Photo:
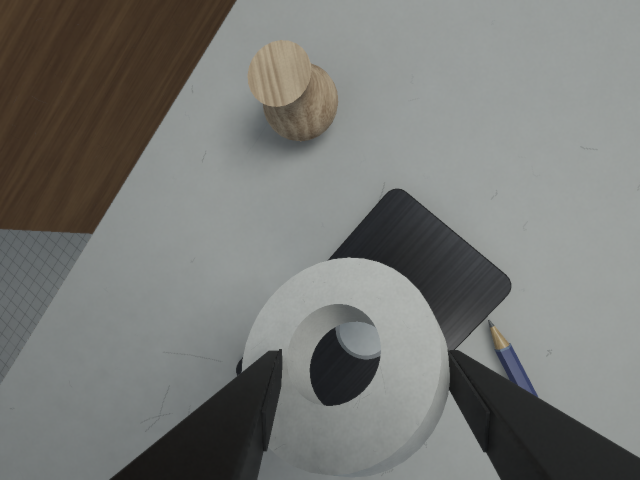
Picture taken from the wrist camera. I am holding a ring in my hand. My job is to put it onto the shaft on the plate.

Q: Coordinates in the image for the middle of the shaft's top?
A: (363, 330)
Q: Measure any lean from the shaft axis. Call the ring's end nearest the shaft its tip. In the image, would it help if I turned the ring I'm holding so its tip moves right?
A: No
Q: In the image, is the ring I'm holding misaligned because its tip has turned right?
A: Yes
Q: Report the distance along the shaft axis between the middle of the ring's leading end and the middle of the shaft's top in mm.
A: Unclear from nearly end-on: roughly 38 to 55 mm. A look from the side would settle it.
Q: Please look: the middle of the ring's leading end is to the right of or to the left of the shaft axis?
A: right
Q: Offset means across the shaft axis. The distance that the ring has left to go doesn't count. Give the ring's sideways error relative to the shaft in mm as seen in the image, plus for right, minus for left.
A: +1.9 mm
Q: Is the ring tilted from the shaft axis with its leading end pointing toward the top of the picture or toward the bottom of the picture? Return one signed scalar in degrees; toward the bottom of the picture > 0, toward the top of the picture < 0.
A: 28.6
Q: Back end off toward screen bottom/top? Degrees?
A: Toward screen top, 28.6°
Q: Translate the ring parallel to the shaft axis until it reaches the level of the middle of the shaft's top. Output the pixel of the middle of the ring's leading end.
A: (368, 331)
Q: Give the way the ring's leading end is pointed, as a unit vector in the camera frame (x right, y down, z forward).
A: [0.41, 0.50, 0.77]
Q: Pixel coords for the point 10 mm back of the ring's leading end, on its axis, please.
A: (337, 356)
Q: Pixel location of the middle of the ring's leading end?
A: (350, 365)
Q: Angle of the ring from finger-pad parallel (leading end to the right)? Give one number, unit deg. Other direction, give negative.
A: 22.6
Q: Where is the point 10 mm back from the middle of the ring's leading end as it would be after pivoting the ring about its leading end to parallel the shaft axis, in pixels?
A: (345, 376)
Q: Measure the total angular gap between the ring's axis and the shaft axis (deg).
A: 31.8
